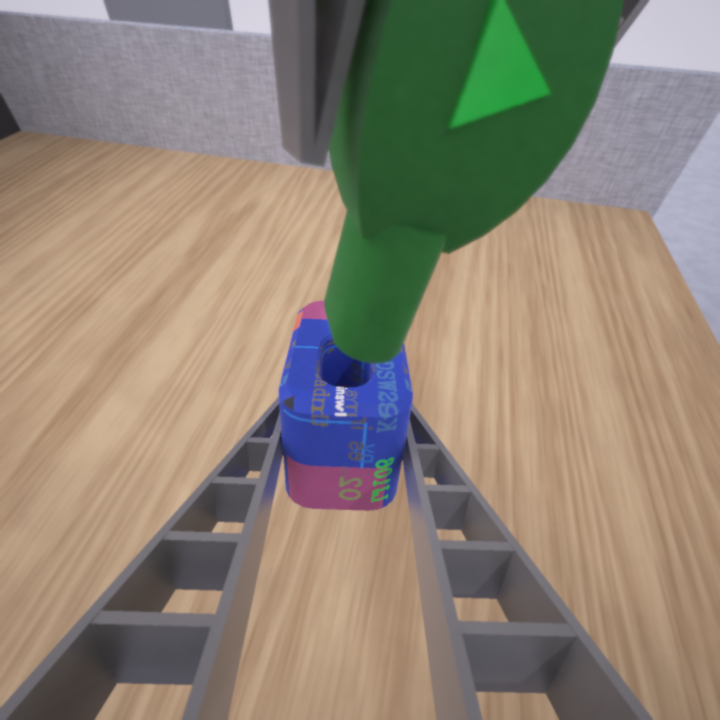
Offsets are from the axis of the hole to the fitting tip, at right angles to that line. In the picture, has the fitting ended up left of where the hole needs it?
No

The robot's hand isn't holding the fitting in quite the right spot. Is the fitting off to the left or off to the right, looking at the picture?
It's off to the right.

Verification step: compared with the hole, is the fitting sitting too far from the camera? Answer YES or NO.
NO

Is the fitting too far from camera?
No

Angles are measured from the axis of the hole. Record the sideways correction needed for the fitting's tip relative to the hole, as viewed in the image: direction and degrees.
Right, 12°

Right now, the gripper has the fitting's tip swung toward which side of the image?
Left

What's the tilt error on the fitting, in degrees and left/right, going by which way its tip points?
12° left

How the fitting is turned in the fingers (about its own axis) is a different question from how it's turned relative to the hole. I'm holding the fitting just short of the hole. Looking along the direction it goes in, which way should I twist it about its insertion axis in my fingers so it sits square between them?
Counterclockwise

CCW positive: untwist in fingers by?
+16°

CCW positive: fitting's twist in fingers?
-16°

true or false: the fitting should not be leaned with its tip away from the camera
true

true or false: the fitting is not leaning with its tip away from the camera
false

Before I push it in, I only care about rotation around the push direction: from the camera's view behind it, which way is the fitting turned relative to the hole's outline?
Counterclockwise

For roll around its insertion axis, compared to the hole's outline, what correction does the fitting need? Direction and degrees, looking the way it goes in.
Clockwise 13°
